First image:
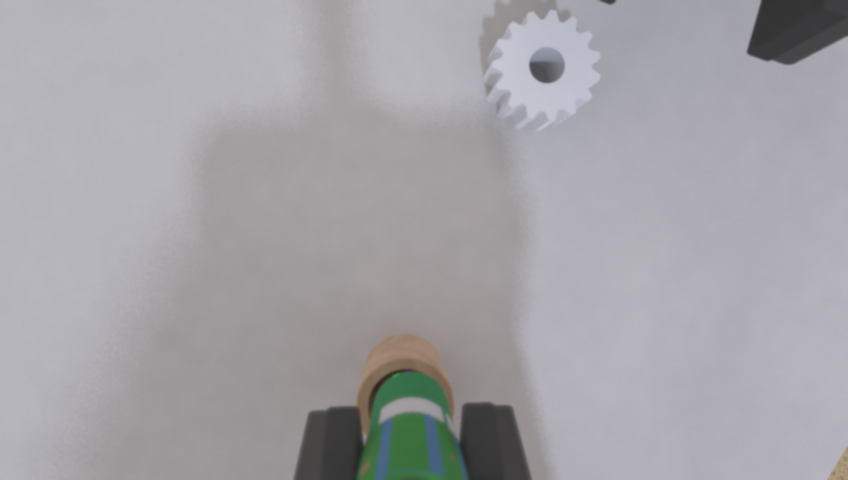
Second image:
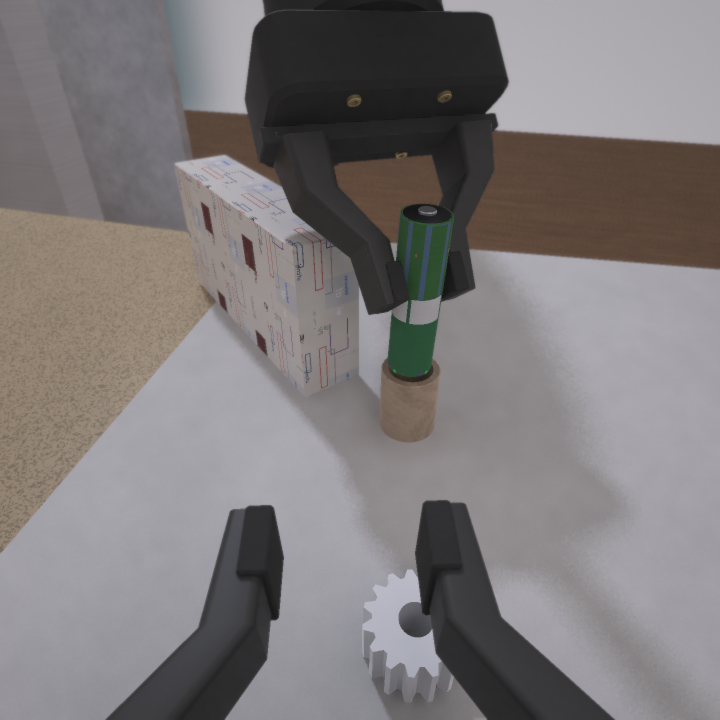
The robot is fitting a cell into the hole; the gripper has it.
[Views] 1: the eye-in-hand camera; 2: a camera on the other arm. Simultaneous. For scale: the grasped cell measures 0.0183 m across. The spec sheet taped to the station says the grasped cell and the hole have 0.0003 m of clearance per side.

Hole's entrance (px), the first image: (405, 406)
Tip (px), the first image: (411, 408)
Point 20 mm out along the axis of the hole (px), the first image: (407, 434)
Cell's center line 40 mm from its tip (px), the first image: (412, 469)
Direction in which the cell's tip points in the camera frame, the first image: [-0.03, 0.02, 1.00]
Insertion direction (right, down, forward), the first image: [-0.05, -0.02, 1.00]
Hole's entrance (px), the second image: (410, 368)
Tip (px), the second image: (409, 363)
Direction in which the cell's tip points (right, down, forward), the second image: [-0.03, 0.78, 0.62]
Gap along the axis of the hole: 3.1 mm
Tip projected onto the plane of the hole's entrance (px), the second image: (408, 369)
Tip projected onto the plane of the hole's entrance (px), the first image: (410, 404)
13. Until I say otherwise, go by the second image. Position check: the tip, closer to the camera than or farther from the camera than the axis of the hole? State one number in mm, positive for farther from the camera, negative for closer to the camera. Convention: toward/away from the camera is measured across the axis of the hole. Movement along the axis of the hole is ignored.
-1.0
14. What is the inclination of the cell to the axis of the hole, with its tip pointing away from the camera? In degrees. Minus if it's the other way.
1
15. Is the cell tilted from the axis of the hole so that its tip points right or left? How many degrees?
Left, 2°
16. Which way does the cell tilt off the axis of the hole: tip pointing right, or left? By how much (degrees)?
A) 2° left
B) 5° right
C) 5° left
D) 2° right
A
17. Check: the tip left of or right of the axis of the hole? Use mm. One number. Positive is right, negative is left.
-0.9
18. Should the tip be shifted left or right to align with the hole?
Right
